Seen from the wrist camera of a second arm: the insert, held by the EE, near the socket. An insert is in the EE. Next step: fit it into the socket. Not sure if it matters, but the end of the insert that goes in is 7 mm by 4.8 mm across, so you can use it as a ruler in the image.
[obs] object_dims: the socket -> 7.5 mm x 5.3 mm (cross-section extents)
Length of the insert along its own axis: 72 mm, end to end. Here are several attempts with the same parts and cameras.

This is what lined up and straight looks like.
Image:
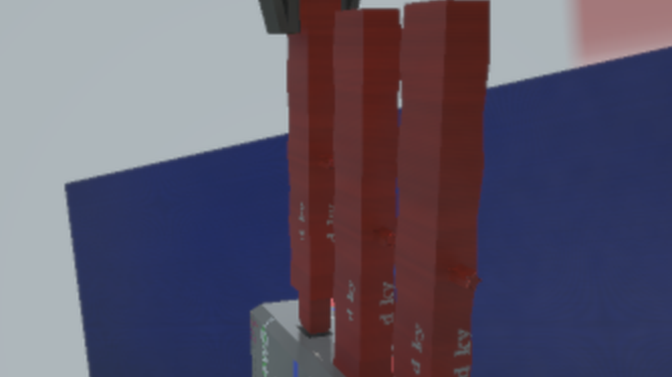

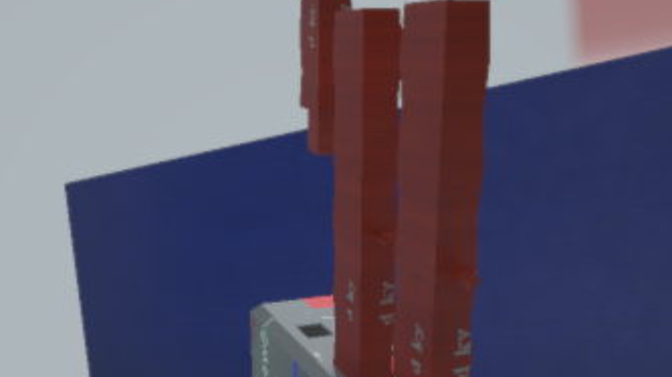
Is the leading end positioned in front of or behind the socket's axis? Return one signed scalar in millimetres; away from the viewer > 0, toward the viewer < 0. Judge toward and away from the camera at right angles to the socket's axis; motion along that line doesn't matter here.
2
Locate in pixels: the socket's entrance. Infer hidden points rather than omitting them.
(315, 330)
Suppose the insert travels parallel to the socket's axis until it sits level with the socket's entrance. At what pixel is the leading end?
(324, 327)
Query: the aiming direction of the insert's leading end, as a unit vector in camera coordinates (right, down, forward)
[-0.01, 0.94, 0.33]
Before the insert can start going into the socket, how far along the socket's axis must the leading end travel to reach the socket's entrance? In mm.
38 mm
